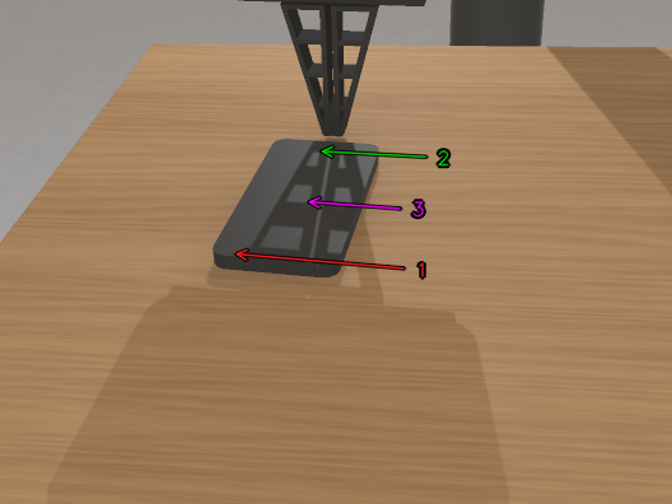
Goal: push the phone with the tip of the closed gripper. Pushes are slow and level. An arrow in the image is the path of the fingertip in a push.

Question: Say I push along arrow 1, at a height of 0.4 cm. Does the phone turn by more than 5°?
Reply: Yes.
